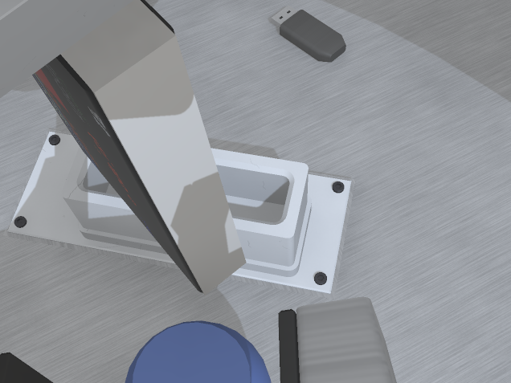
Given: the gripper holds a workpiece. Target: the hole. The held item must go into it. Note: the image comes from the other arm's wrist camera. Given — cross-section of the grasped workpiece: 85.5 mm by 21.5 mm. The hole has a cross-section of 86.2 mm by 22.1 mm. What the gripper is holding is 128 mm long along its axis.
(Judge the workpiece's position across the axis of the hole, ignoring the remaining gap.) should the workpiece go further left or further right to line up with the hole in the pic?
further right
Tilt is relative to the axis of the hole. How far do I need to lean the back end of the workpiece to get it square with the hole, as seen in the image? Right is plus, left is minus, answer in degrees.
3°
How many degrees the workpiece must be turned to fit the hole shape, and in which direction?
38° counterclockwise
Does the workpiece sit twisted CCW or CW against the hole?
It sits twisted 38° CW.
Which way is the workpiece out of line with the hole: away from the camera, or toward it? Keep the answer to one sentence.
It is out of line toward the camera.
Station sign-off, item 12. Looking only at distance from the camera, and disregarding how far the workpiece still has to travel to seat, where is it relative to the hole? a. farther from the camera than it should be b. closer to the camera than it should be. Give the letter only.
b
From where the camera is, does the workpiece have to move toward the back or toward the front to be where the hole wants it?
back
